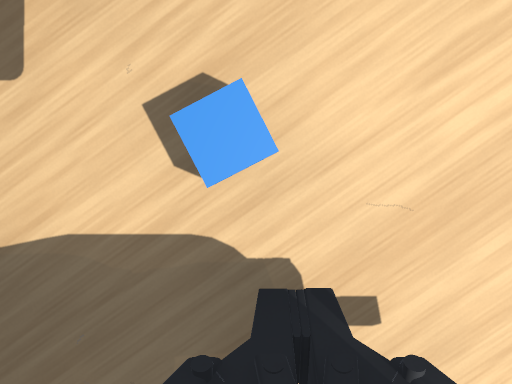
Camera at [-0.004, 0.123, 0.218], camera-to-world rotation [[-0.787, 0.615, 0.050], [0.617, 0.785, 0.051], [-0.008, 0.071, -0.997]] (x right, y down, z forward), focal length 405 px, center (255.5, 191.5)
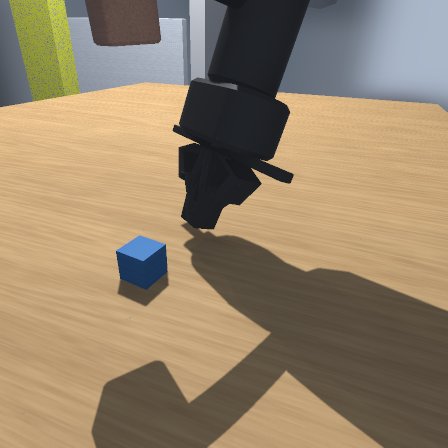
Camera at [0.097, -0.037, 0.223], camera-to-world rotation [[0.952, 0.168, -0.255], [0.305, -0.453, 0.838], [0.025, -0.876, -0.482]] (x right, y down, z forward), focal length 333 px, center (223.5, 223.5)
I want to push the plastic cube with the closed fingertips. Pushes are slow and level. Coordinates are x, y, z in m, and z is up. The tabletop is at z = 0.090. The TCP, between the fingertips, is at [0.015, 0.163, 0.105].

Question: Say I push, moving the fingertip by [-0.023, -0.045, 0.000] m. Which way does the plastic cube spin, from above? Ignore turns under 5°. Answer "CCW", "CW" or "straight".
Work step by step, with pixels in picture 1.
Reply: The push goes from [294, 313] to [260, 136].
In picture 1, it goes mostly up.
The center of mass is at [227, 136].
The push's line passes right of the center of mass.
Pushing up, right of the center of mass, turns it counterclockwise.
Answer: CCW

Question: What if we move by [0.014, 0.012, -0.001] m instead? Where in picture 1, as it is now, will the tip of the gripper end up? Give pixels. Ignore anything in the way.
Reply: [282, 372]

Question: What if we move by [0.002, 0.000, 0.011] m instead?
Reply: [290, 334]

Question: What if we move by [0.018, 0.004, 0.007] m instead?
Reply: [253, 372]
